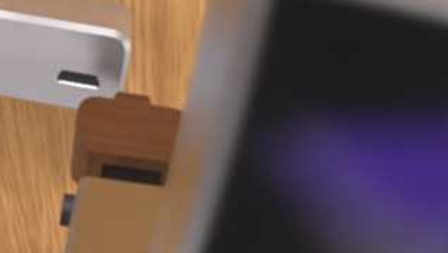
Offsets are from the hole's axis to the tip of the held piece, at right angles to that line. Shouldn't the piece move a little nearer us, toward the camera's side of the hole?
Yes
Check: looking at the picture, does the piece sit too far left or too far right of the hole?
Too far right
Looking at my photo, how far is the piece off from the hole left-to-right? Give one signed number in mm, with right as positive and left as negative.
+17.7 mm
